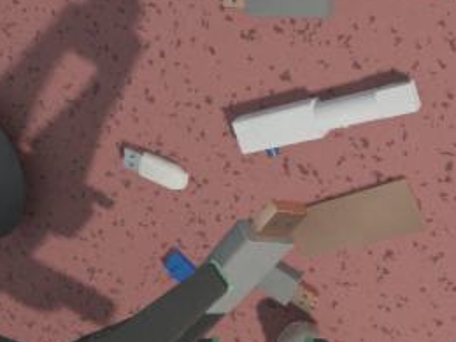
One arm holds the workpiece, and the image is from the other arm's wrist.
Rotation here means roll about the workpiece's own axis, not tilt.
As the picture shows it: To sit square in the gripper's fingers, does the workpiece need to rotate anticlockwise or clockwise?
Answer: anticlockwise
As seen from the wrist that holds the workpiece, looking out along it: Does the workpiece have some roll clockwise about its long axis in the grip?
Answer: no
